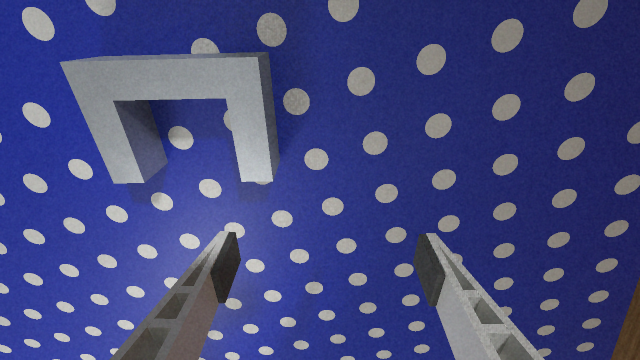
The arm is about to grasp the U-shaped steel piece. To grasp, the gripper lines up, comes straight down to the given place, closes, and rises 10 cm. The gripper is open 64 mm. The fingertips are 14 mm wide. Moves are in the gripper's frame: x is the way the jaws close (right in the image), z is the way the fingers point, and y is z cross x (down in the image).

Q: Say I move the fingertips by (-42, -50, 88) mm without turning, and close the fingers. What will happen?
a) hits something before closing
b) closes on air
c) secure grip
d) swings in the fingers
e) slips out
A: a

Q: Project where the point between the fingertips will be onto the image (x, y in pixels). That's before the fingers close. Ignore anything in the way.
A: (251, 67)

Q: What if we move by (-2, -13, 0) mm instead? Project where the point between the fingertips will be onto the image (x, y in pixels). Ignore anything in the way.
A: (320, 216)

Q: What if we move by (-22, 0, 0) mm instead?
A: (265, 246)

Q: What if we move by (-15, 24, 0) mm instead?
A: (289, 291)

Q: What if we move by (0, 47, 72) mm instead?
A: (325, 224)
